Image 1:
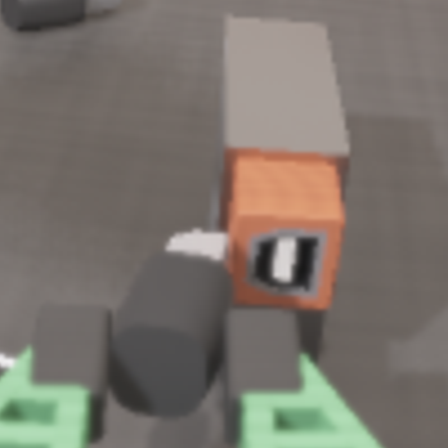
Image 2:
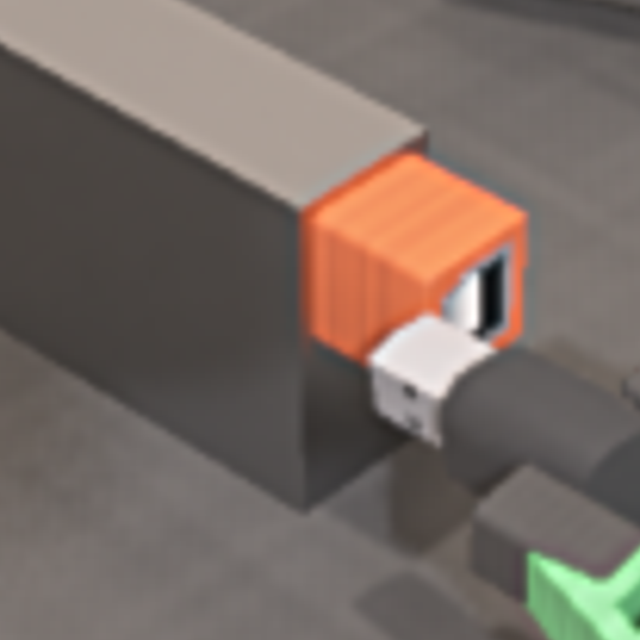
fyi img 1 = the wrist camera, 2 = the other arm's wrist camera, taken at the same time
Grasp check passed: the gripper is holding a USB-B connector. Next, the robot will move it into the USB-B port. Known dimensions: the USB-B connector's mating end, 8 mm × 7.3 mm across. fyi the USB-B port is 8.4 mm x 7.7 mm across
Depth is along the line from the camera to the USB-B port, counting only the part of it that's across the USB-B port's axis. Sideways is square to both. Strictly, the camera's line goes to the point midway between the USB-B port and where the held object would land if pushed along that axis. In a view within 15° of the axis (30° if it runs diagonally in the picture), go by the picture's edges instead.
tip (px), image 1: [198, 259]
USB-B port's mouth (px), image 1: [285, 262]
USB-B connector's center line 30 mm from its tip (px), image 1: [157, 369]
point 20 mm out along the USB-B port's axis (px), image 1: [291, 356]
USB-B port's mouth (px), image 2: [476, 307]
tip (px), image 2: [402, 366]
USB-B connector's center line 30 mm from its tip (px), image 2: [626, 490]
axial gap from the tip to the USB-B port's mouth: 1.0 mm
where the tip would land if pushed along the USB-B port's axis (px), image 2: [394, 362]
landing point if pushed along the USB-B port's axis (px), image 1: [199, 254]
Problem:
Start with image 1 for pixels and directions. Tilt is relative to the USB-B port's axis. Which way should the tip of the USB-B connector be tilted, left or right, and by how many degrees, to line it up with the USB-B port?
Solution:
Left, 7 degrees
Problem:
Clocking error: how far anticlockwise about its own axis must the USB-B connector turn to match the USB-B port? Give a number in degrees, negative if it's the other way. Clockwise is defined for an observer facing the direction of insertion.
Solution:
-2
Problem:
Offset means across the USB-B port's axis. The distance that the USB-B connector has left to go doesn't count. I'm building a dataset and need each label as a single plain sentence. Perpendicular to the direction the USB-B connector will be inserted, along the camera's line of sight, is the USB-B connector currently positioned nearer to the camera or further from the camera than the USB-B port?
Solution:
It is positioned nearer to the camera.
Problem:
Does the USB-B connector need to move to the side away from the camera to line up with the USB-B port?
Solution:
Yes
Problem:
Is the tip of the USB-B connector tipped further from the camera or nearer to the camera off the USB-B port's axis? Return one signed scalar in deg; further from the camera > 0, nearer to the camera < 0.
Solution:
+10
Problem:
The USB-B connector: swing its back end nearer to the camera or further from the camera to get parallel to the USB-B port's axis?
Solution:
further
